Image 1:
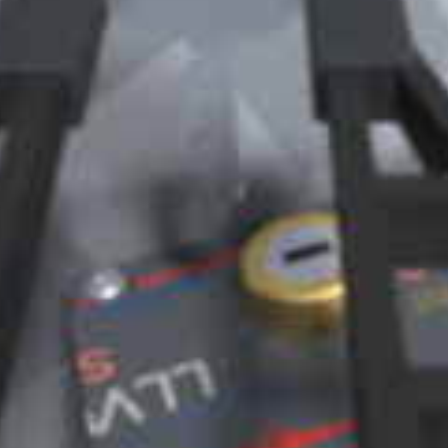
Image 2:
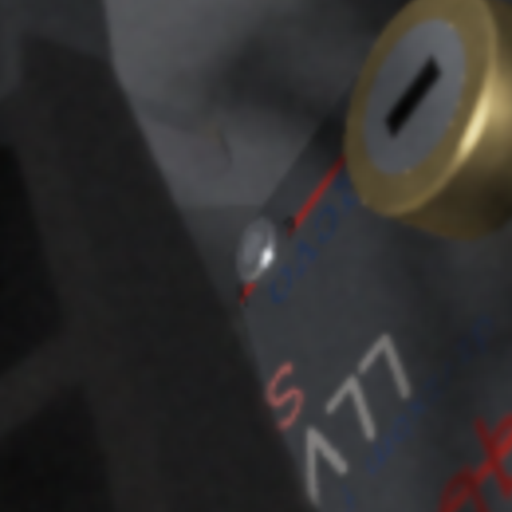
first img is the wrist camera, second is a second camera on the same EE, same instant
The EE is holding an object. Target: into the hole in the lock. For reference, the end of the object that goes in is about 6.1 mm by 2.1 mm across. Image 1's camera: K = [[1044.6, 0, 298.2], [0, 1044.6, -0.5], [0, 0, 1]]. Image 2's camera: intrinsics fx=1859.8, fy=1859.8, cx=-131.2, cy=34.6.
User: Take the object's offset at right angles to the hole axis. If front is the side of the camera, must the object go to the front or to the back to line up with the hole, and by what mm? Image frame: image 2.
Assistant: To the front, 5.2 mm.

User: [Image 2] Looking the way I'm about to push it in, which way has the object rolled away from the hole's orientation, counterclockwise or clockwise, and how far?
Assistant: Clockwise, 16°.

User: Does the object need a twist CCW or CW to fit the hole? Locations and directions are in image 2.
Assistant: It needs a 16° twist CCW.

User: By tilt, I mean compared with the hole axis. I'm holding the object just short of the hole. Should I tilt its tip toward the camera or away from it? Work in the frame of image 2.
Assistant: Toward the camera.

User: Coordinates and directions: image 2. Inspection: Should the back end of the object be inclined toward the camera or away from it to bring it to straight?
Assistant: The back end should be inclined 10° away from the camera.

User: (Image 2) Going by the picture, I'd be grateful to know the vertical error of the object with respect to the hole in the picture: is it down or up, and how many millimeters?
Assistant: Down, 9.6 mm

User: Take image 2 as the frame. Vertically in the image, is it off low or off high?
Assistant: Low
